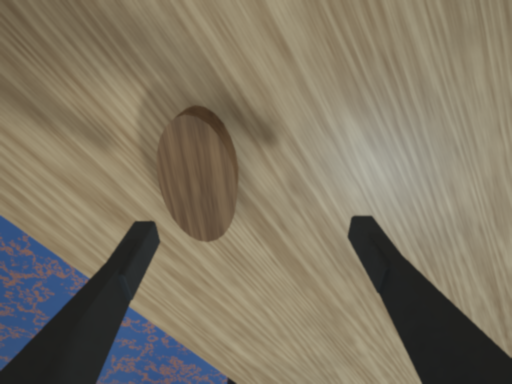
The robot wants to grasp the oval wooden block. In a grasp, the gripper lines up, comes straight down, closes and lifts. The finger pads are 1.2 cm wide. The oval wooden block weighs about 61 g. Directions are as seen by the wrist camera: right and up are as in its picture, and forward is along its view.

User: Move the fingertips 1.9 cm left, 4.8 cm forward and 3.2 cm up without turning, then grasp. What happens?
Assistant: It's held firmly, and lifts cleanly.
